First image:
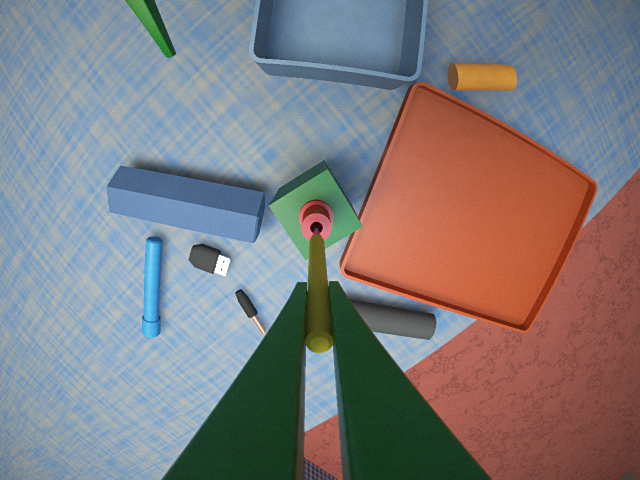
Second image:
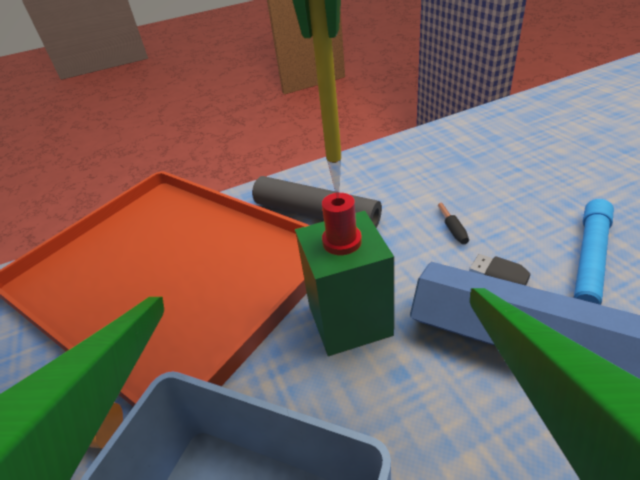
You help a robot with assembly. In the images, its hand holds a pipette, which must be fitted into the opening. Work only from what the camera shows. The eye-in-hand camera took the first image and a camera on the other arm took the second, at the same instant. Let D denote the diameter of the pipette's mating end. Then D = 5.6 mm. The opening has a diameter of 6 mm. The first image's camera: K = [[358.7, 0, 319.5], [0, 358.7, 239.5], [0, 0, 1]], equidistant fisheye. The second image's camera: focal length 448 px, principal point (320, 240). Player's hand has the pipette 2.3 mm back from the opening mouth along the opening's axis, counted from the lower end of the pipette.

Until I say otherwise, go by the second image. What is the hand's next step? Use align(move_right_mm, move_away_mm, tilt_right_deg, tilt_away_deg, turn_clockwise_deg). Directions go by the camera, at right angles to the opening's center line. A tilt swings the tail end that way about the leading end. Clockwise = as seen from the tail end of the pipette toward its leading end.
align(-0.1, 0.0, 0, 0, 0)

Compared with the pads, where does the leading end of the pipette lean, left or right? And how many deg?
0°
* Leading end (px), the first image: (316, 229)
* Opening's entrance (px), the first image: (316, 227)
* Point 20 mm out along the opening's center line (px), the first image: (316, 240)
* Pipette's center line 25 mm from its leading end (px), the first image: (316, 246)
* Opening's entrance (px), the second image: (338, 201)
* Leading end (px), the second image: (337, 197)
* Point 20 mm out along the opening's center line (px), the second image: (334, 161)
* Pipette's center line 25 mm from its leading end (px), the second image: (332, 145)
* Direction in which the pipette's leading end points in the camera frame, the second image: [0.11, 0.75, 0.65]
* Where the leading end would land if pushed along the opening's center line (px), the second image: (338, 201)
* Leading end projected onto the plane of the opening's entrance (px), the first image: (316, 228)
